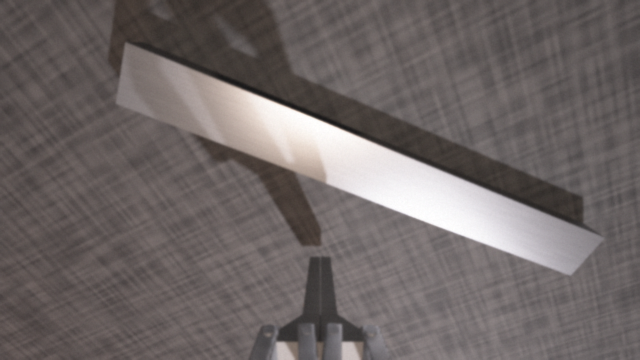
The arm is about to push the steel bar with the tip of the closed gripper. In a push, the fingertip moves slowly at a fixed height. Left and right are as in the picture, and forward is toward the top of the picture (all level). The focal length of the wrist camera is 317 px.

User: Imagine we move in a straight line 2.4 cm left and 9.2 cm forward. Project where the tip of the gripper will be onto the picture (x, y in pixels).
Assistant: [264, 93]

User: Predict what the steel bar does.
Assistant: It slides, and turns clockwise by about 15° (seen from above).

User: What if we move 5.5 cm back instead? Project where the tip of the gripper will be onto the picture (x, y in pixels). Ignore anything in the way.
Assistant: [320, 337]

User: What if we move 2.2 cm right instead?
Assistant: [359, 265]

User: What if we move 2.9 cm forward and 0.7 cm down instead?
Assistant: [320, 212]

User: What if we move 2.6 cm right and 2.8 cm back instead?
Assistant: [364, 304]
